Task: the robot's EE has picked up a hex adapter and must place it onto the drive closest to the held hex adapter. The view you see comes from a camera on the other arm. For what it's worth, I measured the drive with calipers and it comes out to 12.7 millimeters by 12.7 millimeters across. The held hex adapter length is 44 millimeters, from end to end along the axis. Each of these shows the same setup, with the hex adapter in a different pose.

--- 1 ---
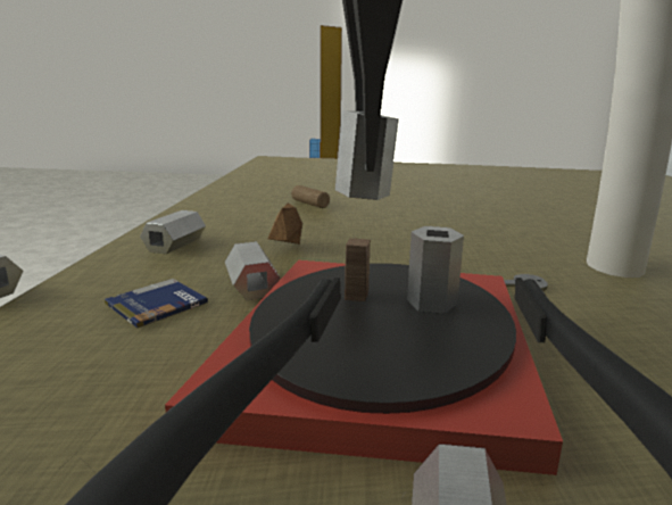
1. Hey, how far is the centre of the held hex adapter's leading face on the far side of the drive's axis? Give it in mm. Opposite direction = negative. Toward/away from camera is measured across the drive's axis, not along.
-3.1
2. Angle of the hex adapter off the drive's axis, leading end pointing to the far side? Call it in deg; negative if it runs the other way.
1
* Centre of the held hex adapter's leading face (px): [362, 193]
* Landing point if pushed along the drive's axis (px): [361, 243]
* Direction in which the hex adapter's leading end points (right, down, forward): [-0.14, 0.96, 0.25]

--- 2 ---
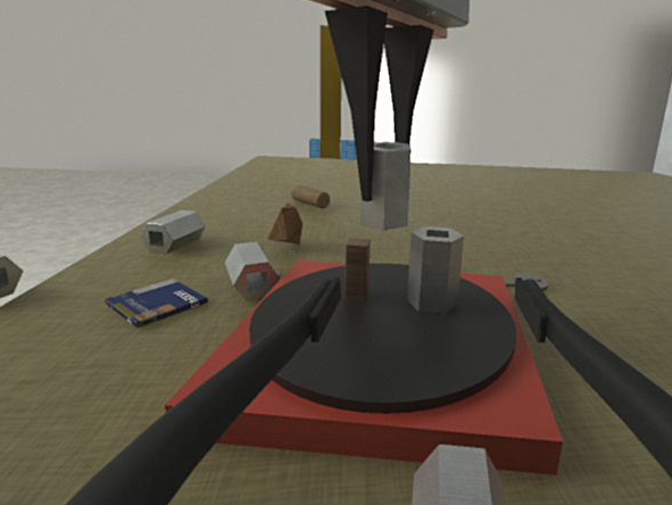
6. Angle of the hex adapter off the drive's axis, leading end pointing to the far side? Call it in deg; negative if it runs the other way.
5
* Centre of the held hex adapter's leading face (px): [384, 220]
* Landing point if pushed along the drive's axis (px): [383, 243]
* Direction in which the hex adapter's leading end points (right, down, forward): [-0.06, 0.94, 0.34]
